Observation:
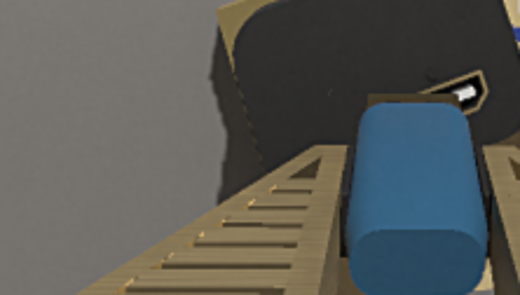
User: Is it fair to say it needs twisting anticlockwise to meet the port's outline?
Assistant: Yes
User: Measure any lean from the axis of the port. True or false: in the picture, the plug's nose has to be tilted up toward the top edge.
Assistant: False
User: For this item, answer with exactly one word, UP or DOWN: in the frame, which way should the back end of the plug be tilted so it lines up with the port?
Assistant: UP
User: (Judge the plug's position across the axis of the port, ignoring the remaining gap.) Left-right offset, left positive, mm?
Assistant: 5.6 mm
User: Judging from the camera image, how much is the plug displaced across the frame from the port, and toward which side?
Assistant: 5.6 mm toward the left
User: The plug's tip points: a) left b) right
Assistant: b
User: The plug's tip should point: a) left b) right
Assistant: a
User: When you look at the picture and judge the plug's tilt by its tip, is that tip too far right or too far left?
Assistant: The tip is too far right.
